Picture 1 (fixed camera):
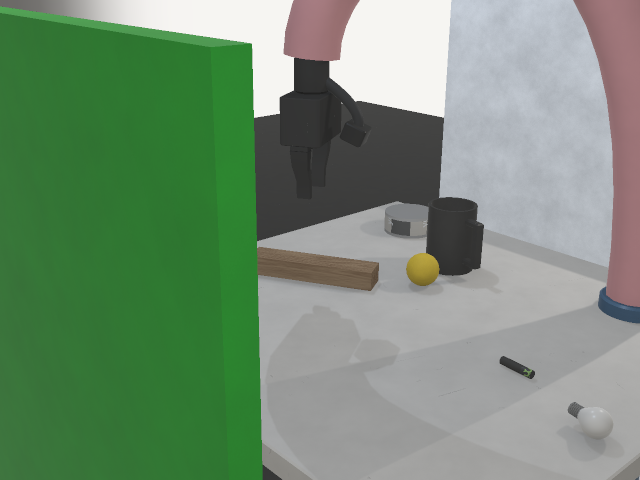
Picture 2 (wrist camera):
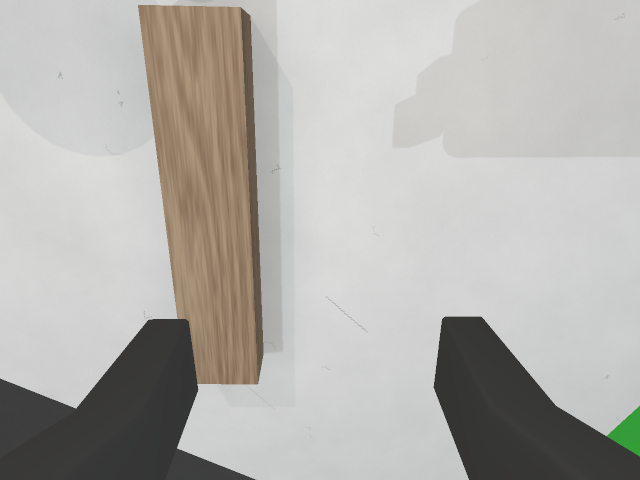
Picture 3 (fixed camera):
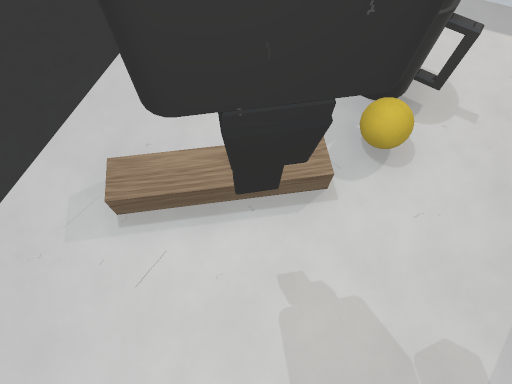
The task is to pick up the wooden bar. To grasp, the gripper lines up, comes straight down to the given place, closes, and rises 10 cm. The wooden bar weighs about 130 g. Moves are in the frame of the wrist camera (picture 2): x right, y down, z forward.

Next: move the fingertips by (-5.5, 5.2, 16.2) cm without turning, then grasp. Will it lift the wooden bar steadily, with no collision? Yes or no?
Yes

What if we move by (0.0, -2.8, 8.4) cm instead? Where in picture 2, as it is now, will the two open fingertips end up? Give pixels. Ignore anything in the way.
(255, 231) and (380, 230)

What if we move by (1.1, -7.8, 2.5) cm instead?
(264, 40) and (454, 39)

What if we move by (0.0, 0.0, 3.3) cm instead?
(228, 324) and (405, 323)

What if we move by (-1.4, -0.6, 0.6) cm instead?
(139, 322) and (367, 320)
